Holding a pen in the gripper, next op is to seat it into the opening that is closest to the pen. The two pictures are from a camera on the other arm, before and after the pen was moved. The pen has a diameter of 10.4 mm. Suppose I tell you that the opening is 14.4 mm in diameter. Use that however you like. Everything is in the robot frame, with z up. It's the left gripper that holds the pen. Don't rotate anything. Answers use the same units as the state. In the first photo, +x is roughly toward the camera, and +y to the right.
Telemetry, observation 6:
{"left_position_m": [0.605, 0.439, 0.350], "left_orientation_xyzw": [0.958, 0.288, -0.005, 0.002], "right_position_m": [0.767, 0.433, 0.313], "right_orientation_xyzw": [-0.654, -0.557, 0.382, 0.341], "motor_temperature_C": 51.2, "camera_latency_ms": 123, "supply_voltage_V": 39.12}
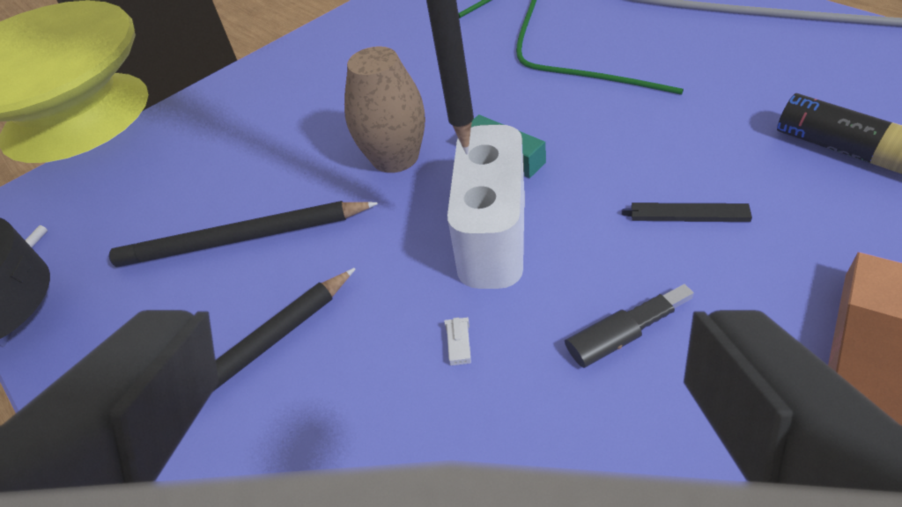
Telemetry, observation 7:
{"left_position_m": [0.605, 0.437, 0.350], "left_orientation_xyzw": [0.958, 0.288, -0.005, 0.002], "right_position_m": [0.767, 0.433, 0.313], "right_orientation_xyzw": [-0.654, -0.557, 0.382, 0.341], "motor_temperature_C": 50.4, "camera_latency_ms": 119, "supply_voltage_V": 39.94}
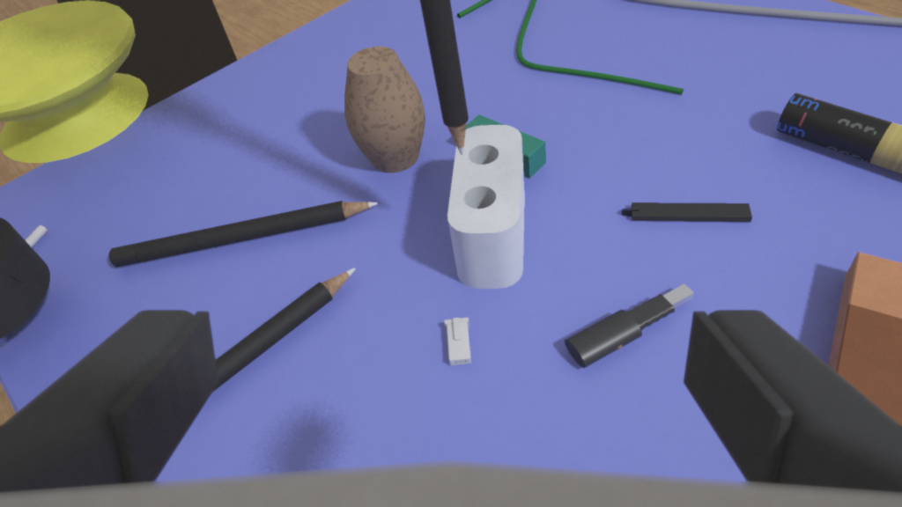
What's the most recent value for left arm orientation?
[0.958, 0.288, -0.005, 0.002]
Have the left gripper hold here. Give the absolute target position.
[0.605, 0.437, 0.350]
